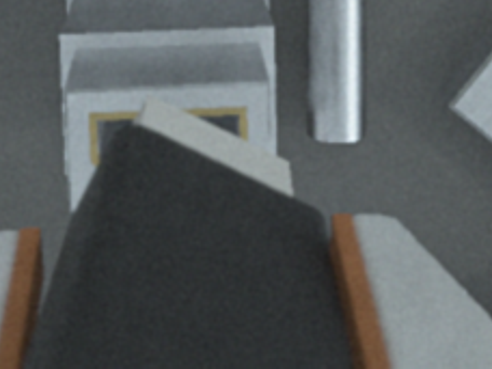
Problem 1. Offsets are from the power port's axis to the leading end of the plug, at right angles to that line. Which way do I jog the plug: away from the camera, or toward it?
away
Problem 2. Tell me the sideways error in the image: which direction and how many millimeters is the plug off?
Right, 3.7 mm
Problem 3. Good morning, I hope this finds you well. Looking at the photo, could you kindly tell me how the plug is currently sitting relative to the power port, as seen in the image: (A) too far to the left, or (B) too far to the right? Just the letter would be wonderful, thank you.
B
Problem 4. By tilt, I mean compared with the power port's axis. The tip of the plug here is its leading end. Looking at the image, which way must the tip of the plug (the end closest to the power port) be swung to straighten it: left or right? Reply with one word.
left
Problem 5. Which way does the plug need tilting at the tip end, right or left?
Left
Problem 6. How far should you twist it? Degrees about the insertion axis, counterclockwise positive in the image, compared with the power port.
+28.0
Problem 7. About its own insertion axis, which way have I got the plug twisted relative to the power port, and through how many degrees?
Clockwise, through 28.0 degrees.
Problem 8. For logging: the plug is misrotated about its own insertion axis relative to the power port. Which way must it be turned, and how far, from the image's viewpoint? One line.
counterclockwise 28.0 degrees
